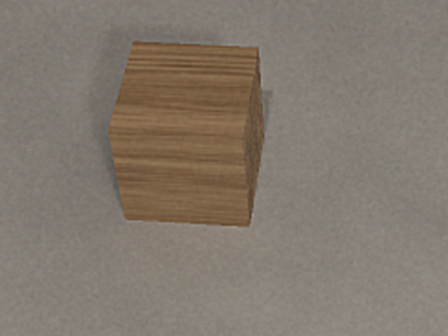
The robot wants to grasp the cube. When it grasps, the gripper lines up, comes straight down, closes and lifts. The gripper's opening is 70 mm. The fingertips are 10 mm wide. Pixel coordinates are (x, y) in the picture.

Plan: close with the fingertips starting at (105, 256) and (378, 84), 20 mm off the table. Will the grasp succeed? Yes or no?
No
